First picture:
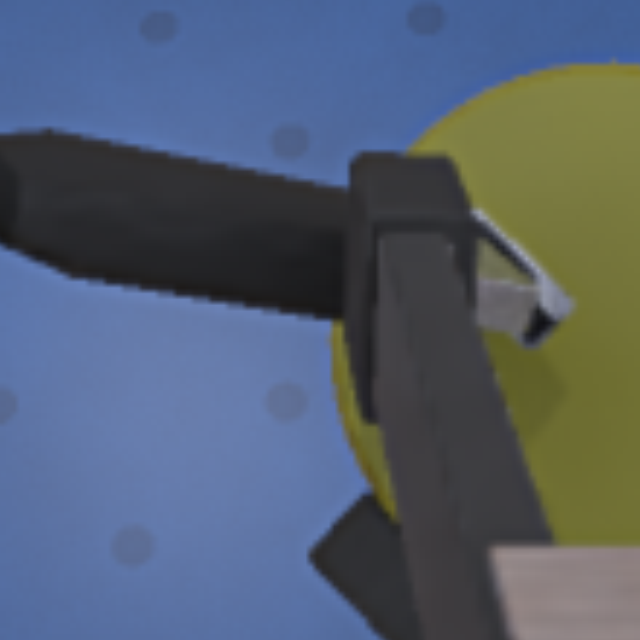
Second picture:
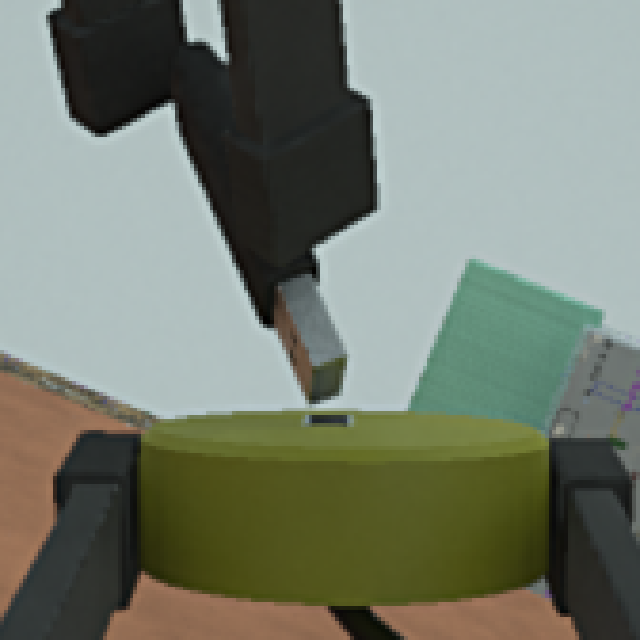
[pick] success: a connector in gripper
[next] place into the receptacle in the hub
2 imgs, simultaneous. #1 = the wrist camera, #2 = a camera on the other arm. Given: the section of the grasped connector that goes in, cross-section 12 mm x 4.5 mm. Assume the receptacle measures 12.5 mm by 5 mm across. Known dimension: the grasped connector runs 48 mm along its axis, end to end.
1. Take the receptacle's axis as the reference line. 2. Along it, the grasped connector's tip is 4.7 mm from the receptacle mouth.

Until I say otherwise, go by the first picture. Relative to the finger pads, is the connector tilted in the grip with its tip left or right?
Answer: Right
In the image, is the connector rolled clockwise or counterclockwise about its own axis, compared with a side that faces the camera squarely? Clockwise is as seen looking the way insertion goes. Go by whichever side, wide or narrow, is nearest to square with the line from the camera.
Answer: Clockwise
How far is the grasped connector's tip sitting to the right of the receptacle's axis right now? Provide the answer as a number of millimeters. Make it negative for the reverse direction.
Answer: 1.2
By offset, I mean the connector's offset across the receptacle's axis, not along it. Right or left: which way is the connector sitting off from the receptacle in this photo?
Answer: right
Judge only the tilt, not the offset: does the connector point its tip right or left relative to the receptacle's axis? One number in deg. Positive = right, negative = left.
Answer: 34
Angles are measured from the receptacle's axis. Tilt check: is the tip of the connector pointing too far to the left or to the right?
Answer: right
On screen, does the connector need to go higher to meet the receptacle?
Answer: Yes
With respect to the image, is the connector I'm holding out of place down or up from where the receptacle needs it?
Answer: down
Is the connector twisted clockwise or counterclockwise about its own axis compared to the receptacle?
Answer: Counterclockwise
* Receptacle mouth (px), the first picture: (501, 278)
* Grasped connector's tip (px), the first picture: (498, 282)
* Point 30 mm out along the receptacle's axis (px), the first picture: (377, 196)
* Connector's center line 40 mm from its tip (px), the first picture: (86, 206)
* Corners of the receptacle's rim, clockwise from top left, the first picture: (473, 211), (570, 305), (531, 347), (435, 252)
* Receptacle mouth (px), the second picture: (328, 420)
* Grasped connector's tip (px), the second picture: (328, 382)
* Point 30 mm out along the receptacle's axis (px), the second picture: (331, 173)
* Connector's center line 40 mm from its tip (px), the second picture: (211, 118)
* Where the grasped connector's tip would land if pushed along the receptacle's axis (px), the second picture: (327, 421)
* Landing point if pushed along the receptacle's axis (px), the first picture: (515, 293)
